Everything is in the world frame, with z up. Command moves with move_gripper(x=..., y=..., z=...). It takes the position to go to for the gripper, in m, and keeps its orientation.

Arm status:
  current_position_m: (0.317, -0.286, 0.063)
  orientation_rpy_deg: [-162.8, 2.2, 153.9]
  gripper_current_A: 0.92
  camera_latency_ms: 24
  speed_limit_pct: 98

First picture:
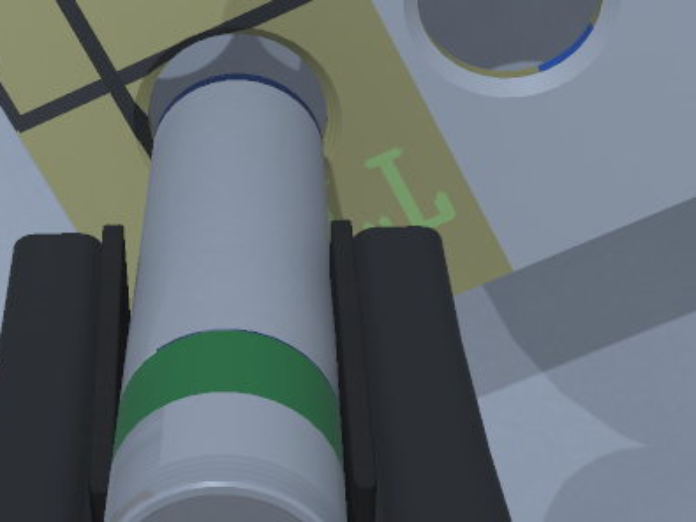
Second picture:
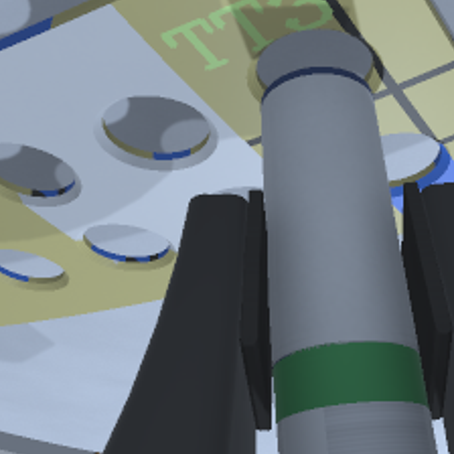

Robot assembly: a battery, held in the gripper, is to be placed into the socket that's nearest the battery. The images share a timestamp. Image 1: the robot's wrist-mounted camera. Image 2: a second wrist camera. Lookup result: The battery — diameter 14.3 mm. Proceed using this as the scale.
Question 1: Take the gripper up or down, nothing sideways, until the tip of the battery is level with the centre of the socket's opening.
move_gripper(x=0.317, y=-0.286, z=0.059)
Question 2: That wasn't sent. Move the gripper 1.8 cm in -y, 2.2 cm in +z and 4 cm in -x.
move_gripper(x=0.277, y=-0.304, z=0.085)
